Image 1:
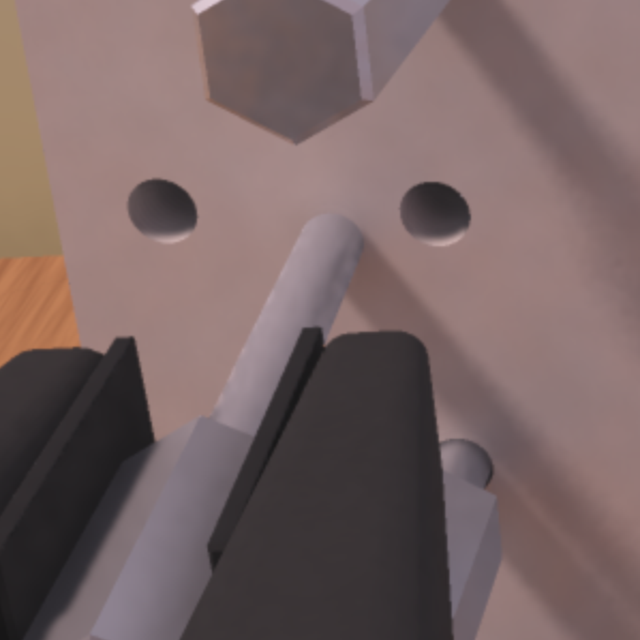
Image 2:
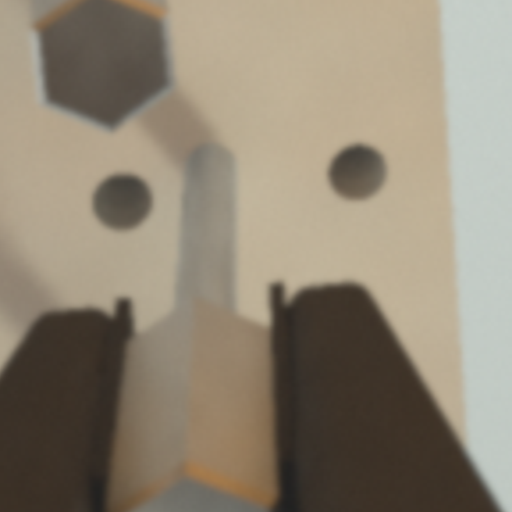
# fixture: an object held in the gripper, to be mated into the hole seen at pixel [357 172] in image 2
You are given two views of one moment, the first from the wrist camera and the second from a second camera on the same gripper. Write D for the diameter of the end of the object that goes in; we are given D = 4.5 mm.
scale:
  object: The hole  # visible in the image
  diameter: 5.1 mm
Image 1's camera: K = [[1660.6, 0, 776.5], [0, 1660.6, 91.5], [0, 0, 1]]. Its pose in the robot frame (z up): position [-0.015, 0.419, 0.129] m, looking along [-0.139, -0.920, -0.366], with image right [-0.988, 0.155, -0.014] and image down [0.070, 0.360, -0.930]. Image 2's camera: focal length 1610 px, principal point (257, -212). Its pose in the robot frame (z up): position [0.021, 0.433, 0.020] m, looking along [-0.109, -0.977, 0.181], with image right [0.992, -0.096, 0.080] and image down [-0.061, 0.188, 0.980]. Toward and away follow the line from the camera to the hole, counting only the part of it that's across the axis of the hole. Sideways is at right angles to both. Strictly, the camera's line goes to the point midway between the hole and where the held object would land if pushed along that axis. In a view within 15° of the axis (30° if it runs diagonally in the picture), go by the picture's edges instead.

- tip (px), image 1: (332, 241)
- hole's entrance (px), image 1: (162, 211)
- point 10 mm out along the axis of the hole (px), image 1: (103, 275)
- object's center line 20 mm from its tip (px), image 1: (266, 387)
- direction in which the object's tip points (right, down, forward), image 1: [-0.05, -0.36, 0.93]
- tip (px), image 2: (211, 168)
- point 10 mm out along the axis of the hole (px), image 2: (379, 224)
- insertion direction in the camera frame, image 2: [-0.11, -0.17, 0.98]
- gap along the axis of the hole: 0.4 mm
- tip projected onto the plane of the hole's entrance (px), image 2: (210, 166)
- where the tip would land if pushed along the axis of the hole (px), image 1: (333, 239)
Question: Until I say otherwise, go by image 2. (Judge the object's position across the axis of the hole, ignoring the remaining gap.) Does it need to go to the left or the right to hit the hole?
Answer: right
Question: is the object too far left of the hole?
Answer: yes
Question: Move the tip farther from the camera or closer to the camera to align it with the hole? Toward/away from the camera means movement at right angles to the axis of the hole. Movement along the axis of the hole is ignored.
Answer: farther
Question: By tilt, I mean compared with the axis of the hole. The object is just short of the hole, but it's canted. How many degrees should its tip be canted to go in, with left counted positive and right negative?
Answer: +6°
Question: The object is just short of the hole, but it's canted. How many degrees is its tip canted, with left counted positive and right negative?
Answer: -6°
